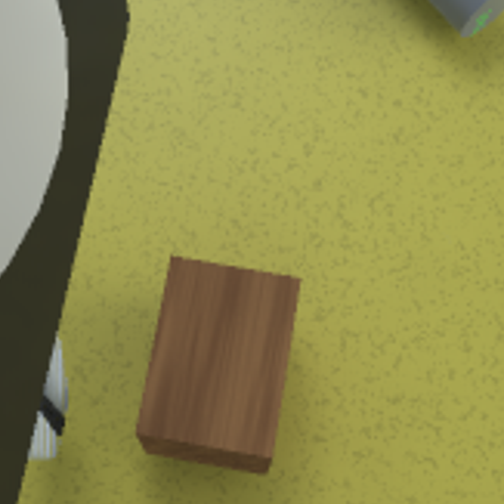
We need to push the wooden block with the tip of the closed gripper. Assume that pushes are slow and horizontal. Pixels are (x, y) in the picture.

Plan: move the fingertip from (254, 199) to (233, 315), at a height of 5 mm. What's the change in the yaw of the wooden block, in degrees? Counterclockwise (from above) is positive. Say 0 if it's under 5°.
0
